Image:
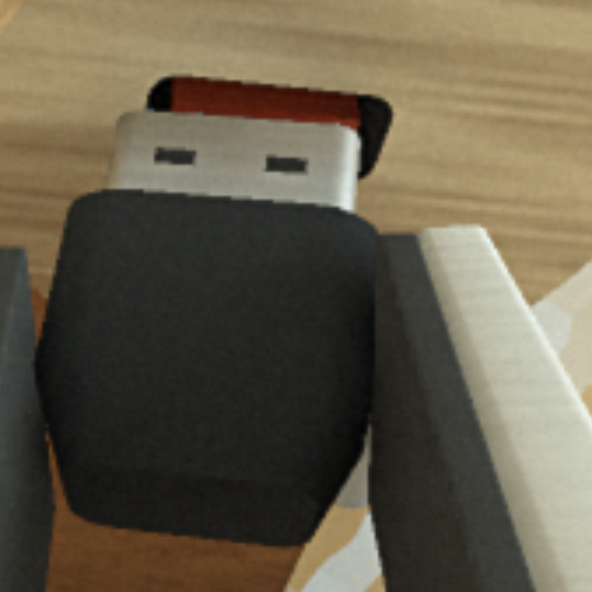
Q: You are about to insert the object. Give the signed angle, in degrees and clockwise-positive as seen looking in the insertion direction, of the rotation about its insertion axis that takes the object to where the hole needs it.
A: +11°

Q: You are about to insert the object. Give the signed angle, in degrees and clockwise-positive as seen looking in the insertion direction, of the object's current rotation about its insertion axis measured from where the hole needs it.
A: -11°

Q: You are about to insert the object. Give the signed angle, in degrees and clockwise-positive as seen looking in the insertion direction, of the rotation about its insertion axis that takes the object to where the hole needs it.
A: +11°

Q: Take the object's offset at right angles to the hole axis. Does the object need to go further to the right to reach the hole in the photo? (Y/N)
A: Y

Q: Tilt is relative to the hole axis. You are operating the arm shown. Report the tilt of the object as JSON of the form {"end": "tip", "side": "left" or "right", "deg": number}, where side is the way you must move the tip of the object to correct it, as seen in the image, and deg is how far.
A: {"end": "tip", "side": "left", "deg": 9}

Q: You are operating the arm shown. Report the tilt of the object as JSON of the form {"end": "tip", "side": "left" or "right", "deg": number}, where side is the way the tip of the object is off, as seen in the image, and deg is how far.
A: {"end": "tip", "side": "right", "deg": 9}

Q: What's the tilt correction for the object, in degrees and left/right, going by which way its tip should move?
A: 9° left

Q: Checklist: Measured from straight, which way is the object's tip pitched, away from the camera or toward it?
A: The tip is pitched 8° toward the camera.

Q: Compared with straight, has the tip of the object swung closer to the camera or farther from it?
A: closer
